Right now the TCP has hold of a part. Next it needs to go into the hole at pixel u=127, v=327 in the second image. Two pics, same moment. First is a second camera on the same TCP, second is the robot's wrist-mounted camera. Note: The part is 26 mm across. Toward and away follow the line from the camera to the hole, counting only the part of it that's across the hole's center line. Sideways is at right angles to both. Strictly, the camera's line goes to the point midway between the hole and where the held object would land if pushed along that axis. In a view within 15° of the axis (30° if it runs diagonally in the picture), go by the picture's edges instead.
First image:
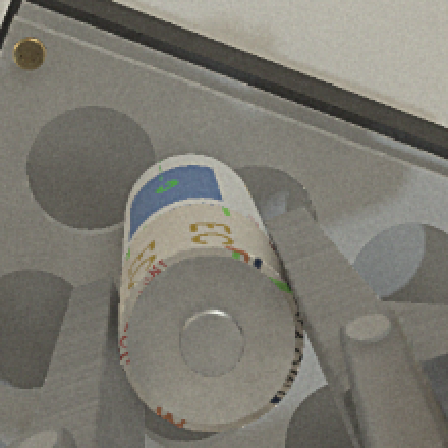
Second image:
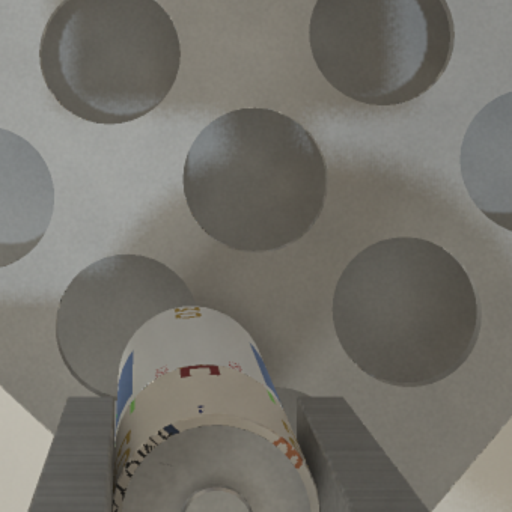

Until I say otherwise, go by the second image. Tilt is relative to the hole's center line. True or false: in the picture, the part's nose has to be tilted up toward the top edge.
False

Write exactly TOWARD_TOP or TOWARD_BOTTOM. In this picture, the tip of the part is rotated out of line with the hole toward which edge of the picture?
TOWARD_TOP

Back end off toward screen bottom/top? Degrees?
Toward screen bottom, 4.5°

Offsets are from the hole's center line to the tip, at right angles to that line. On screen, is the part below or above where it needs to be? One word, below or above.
below

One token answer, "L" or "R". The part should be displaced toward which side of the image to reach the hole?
L

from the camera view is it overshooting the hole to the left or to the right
to the right

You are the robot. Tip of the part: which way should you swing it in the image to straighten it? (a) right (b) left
a

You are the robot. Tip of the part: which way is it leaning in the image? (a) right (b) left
b
